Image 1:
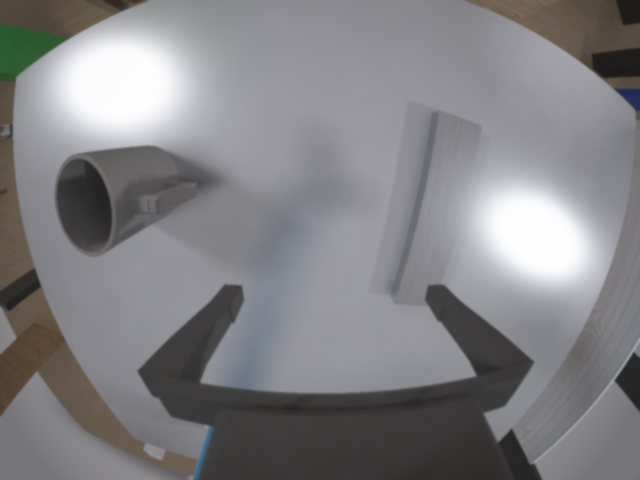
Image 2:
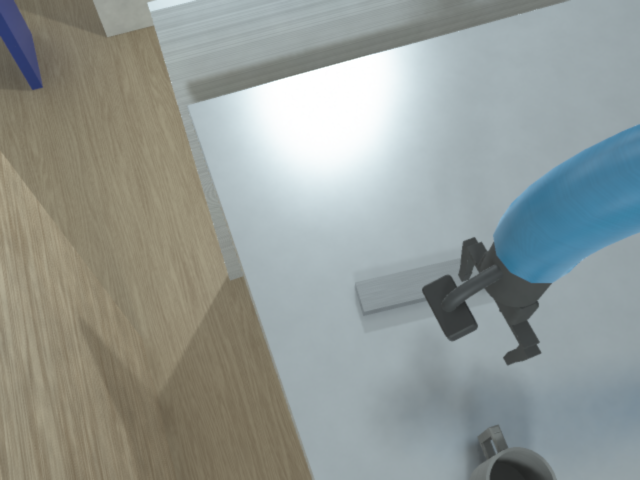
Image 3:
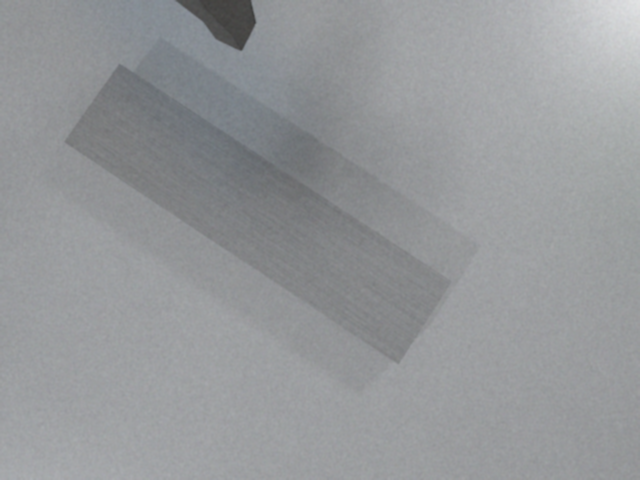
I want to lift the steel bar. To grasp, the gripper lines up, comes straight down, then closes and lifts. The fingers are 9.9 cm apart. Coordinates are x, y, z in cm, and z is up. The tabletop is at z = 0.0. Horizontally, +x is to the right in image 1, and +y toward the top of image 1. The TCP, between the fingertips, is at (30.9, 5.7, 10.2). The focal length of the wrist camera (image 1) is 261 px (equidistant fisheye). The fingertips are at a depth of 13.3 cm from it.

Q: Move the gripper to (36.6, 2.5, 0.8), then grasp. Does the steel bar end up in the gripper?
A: No

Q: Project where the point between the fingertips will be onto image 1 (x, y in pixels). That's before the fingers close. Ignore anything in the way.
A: (390, 267)
